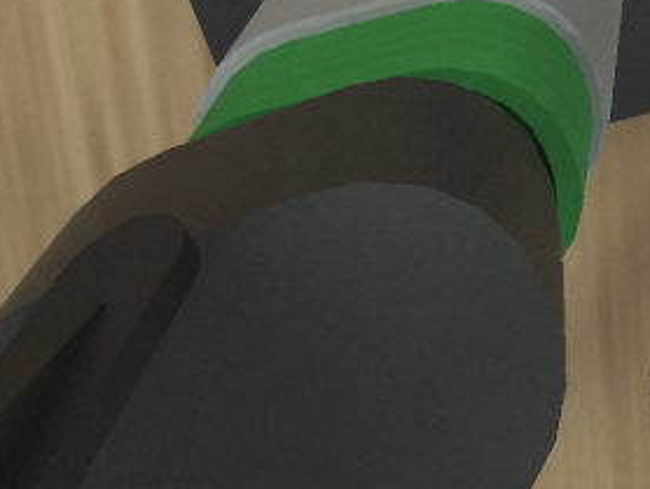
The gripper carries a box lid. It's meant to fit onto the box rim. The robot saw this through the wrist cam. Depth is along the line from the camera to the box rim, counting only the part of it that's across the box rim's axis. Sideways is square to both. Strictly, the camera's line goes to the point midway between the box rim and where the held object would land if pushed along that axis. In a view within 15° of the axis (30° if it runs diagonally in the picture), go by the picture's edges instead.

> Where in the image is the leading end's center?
(311,277)
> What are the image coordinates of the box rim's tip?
(372,213)
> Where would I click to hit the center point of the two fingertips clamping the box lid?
(261,388)
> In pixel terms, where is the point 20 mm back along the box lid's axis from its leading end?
(263,415)
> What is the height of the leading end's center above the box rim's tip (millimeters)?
7 mm
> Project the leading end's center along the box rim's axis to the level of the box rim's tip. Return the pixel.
(334,225)
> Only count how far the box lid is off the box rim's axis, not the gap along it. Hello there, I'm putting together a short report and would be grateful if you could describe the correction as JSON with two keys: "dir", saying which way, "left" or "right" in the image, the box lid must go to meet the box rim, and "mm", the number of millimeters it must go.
{"dir": "right", "mm": 3}
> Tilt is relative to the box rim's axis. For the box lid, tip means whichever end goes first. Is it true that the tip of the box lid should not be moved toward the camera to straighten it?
No
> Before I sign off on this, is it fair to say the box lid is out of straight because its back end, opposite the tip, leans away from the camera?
No
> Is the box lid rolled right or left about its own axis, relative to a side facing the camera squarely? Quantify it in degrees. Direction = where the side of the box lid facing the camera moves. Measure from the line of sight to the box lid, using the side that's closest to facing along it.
Left, 35°
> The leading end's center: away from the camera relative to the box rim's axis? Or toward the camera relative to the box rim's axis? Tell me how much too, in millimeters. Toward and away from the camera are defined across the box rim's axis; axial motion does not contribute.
Away, 3 mm
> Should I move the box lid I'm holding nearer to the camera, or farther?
I should move it nearer.
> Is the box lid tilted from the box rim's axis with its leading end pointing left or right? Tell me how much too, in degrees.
Left, 2°
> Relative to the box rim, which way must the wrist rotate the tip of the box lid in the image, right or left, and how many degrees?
Right, 2 degrees
